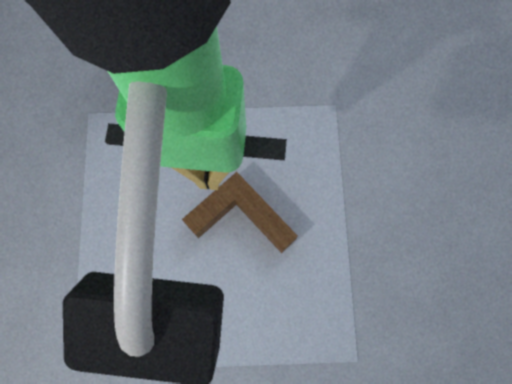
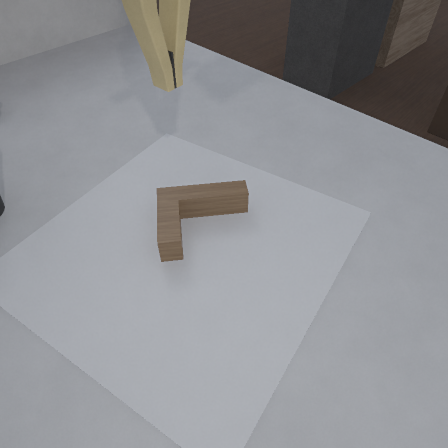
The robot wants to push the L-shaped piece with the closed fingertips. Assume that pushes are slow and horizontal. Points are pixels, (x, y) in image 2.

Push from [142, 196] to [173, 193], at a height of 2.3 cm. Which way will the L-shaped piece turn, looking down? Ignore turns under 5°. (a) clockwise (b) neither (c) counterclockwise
a
